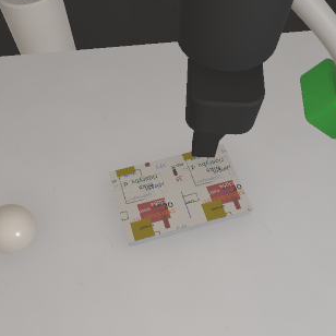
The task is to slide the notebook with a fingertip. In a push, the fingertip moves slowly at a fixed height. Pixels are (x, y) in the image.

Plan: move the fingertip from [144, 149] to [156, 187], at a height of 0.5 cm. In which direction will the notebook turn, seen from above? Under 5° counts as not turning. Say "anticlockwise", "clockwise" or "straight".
anticlockwise
